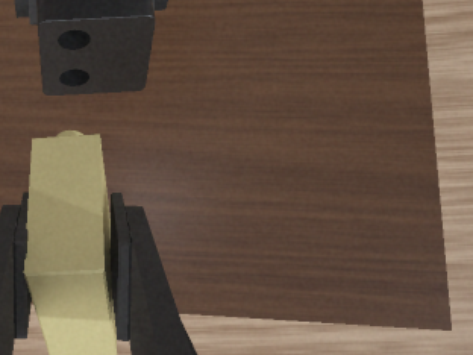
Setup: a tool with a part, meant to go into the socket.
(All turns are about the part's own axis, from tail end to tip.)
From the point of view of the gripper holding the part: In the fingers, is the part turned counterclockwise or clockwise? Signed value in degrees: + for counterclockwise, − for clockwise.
6

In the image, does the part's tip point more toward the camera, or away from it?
away
